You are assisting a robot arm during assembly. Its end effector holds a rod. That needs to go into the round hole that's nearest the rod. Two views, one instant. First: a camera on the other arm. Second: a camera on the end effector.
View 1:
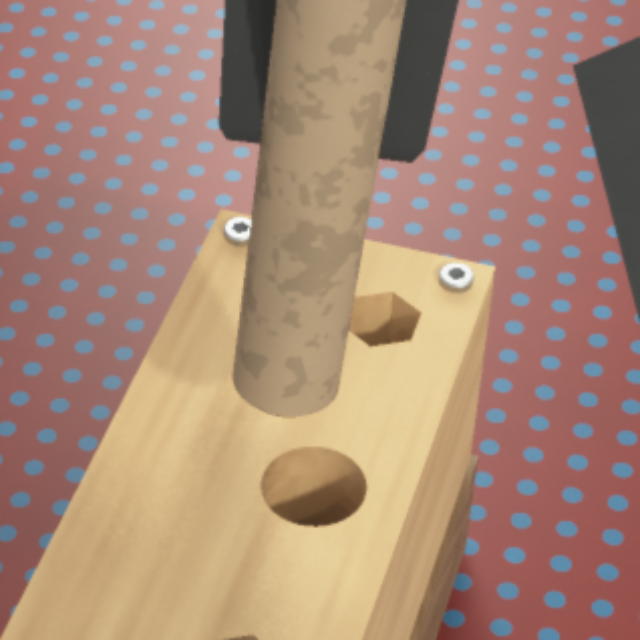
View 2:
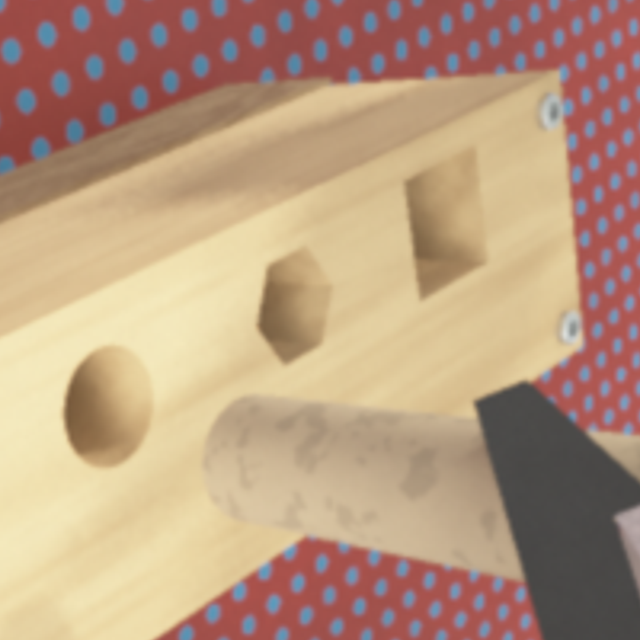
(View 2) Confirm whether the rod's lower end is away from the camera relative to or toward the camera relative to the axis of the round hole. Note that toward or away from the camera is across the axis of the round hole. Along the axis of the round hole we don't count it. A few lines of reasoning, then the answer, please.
View 2: tip at (240, 456), round hole at (109, 407)
View 1: tip at (284, 390), round hole at (313, 485)
Let g be the gap along the axis, d the offset away from view 2's camera, and s the offset downward in view 2
s ≈ 3.5 mm
In view 2 it looks 16.7 mm out along the axis: 0.69 g + 0.72 d - 0.01 s = 16.7
In view 1 it looks 13.7 mm out along the axis: 0.65 g - 0.54 d + 0.53 s = 13.7
Solving: g = 20.9 mm, d = 3.2 mm
=> away

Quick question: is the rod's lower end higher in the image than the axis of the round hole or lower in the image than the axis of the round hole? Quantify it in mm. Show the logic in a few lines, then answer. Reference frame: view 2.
Tip at (240, 456), round hole at (109, 407)
Gap along the axis ≈ 20.8 mm
Pushed straight in, it lands at (123, 436)
Its miss has a component of 26.6 px down in the image
Scale that way ≈ 7.63 px/mm
Offset = 26.6 / 7.63 = 3.5 mm
=> lower, 3.5 mm

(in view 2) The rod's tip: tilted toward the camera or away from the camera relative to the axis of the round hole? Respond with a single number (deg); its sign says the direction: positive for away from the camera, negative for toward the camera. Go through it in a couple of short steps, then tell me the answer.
Tip at (240, 456)
30 mm back along its center line: (427, 486)
If it were straight, that would be at (448, 491)
The difference has a component of 20.1 px toward the camera
At about 5.32 px/mm, that's 20.1 / 5.32 = 3.8 mm
Its tail end leans asin(3.8 / 30) = 7° that way, so its tip points away from the camera
=> 7

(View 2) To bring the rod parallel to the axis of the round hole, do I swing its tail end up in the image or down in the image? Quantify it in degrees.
0°
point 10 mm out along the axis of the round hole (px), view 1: (315, 442)
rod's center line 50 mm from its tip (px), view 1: (326, 97)
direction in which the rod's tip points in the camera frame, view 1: [-0.06, 0.72, 0.69]
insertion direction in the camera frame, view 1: [0.04, 0.66, 0.75]
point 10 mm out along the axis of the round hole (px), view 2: (163, 415)
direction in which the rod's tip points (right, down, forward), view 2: [-0.57, -0.15, 0.81]
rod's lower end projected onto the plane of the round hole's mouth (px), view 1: (282, 484)

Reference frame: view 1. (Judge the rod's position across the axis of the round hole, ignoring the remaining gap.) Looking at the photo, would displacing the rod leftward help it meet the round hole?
No

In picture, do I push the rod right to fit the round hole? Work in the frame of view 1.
Yes
